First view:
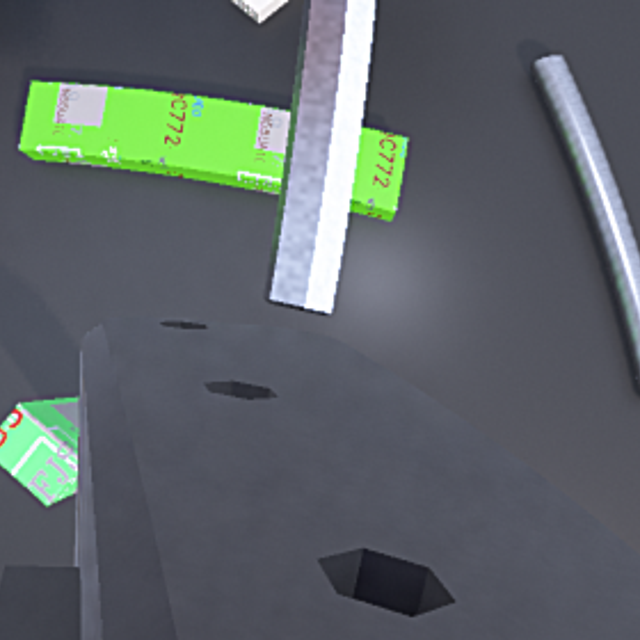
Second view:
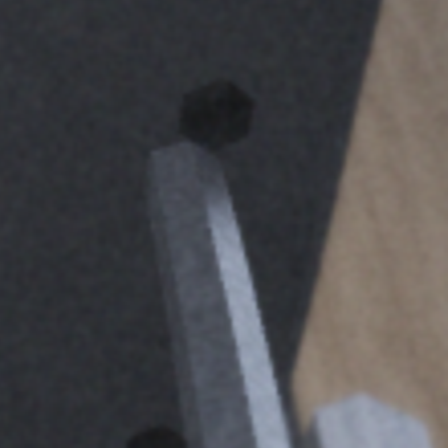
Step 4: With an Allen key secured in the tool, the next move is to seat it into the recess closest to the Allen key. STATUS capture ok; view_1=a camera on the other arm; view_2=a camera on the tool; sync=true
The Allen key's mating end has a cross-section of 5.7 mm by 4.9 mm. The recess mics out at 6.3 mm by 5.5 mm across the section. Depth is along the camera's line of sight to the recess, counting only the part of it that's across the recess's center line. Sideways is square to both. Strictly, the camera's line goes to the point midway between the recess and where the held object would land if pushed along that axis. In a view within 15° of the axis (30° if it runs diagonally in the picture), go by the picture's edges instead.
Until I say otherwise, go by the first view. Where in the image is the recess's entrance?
x=240, y=389
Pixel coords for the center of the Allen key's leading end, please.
x=296, y=308
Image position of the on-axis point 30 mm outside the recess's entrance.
x=262, y=13
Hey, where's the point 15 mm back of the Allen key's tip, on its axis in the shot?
x=324, y=128
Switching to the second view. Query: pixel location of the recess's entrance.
x=216, y=115
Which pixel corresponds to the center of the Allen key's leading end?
x=181, y=171
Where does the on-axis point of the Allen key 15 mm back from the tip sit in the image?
x=209, y=300
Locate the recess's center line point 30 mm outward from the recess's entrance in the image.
x=339, y=355
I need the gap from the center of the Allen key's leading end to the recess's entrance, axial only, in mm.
6.8
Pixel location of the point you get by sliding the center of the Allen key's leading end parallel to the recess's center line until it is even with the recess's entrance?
x=160, y=126
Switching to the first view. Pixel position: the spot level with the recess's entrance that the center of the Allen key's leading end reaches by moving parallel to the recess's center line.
x=287, y=390
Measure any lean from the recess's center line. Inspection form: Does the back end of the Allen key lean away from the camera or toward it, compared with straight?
The back end leans 5° away from the camera.
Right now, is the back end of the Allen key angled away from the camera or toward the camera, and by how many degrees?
Away from the camera, 5 degrees
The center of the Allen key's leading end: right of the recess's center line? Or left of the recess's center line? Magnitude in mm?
3.7 mm right
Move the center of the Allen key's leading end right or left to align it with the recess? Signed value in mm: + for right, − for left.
-3.7
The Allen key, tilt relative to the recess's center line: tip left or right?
Left
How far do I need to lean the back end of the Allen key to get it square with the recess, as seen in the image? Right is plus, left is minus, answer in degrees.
-4°
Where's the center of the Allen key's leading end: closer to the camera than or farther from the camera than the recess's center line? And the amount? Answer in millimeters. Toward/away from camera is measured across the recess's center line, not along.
2.1 mm farther
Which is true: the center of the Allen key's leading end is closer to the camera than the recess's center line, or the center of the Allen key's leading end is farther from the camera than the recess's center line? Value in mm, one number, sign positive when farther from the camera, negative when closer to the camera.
2.1
